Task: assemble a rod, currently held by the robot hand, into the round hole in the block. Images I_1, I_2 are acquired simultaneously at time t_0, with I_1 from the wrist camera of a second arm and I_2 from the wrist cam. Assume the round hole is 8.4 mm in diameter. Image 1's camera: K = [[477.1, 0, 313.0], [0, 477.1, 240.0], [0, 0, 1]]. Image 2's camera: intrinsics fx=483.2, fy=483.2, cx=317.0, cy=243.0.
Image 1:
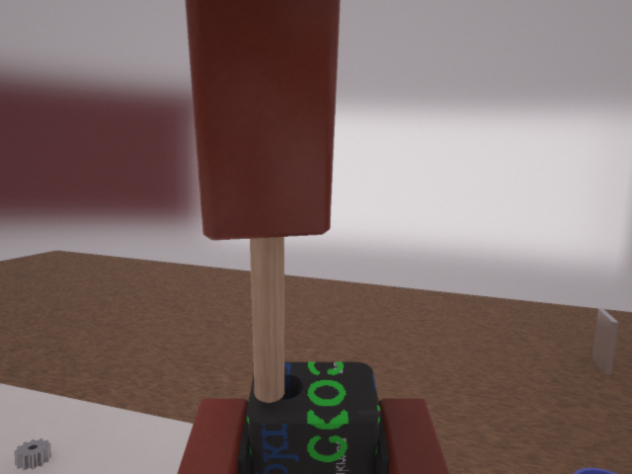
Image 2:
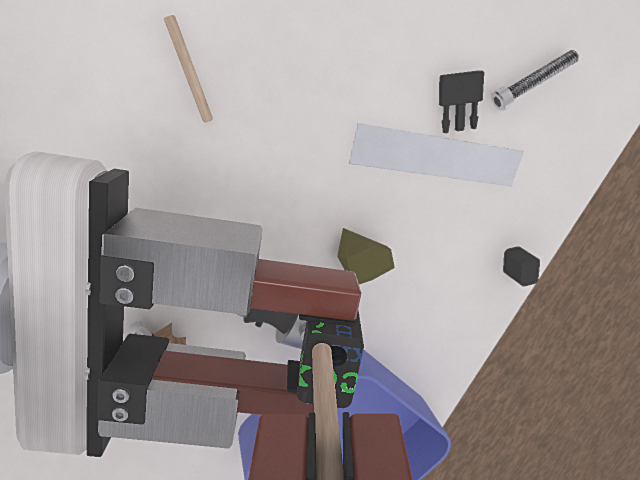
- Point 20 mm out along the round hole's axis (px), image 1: (282, 314)
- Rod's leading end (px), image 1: (269, 395)
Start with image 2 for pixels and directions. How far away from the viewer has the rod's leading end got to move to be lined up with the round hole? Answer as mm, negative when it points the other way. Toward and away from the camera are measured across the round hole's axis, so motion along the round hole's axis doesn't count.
4.0
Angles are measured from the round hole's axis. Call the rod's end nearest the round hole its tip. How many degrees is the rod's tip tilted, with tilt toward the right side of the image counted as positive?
-2°
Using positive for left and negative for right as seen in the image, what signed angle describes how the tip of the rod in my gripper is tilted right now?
2°
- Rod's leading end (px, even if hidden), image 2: (321, 350)
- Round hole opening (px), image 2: (335, 356)
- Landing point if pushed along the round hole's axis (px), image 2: (321, 346)
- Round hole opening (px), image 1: (285, 386)
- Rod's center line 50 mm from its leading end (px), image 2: (329, 463)
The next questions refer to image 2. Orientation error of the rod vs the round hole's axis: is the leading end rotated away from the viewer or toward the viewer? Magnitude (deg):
Toward, 2°
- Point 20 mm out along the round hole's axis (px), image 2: (336, 391)
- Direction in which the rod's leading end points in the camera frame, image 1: [-0.02, 0.93, 0.38]
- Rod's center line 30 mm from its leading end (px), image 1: (267, 273)
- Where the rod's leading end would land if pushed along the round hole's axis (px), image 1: (270, 402)
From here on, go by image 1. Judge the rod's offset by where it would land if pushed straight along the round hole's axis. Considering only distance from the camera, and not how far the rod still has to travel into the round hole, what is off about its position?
It is too close to the camera
